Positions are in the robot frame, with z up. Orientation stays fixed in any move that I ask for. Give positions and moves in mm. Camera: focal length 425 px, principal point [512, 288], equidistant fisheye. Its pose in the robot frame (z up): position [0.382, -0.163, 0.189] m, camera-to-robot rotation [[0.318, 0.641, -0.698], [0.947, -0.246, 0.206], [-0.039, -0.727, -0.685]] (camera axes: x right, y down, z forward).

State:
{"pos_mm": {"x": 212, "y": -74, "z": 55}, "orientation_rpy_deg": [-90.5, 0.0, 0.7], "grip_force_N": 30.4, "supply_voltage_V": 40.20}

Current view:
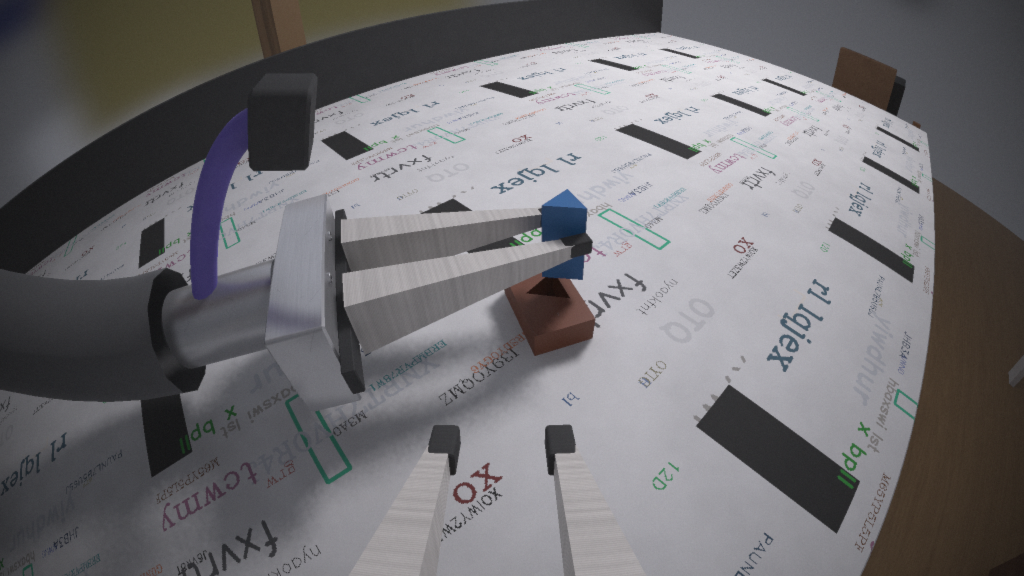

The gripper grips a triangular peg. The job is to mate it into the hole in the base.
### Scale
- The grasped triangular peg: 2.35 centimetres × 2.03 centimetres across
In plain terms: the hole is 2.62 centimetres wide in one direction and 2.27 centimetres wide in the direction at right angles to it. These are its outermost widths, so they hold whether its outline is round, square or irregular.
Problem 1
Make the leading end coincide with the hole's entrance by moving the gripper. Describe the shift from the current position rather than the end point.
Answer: {"x": 1, "y": -9, "z": -9}
